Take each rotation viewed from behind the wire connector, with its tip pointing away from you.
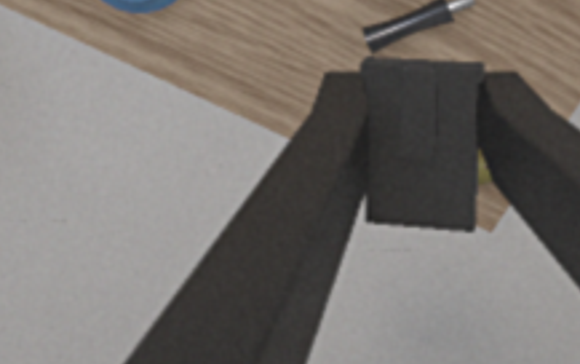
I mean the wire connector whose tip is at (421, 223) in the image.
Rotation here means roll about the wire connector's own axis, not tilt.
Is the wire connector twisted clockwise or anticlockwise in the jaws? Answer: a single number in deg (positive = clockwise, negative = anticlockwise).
14

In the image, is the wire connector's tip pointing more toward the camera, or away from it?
Away
